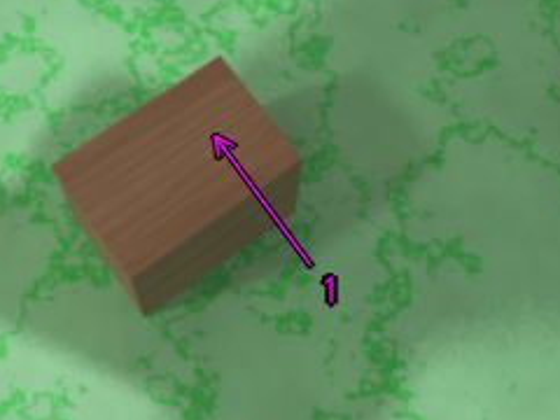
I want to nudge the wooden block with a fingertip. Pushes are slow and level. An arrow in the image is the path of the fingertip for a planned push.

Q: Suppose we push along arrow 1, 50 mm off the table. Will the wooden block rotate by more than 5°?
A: Yes
